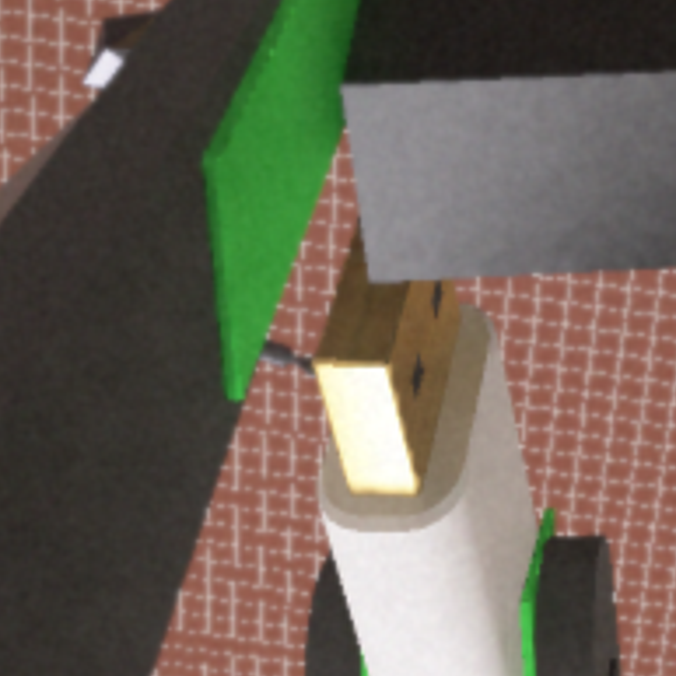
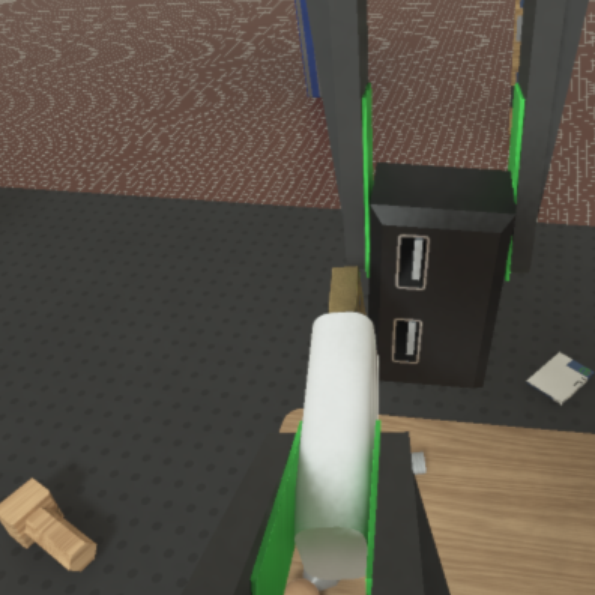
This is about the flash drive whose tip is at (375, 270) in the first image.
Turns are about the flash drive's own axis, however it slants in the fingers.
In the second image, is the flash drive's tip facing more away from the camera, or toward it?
Away

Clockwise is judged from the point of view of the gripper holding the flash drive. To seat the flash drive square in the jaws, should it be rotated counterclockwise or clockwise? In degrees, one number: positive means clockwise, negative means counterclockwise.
+4

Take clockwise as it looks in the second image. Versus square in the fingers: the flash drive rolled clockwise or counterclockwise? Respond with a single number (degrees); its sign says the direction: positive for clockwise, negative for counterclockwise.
-4
